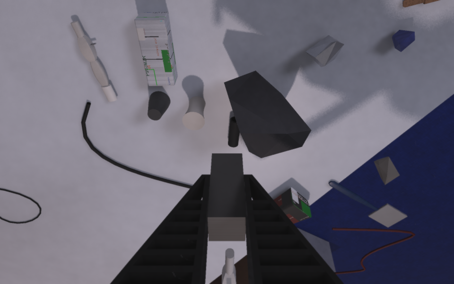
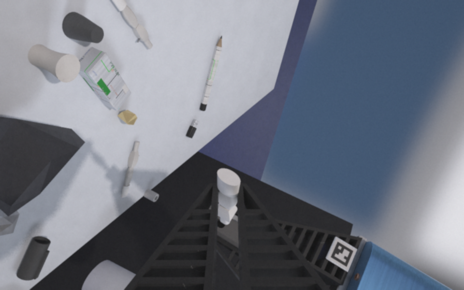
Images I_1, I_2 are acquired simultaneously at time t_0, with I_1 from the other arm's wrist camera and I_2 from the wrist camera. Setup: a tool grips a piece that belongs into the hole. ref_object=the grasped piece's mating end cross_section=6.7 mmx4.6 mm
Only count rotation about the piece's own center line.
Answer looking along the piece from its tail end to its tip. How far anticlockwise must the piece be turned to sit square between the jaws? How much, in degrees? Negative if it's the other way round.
+31.7

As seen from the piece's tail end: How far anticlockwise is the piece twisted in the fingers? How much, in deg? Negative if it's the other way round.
-31.7

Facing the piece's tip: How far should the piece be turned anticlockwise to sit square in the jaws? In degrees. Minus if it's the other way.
-31.7

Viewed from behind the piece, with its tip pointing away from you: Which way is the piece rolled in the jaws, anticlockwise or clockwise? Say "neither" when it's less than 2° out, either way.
clockwise
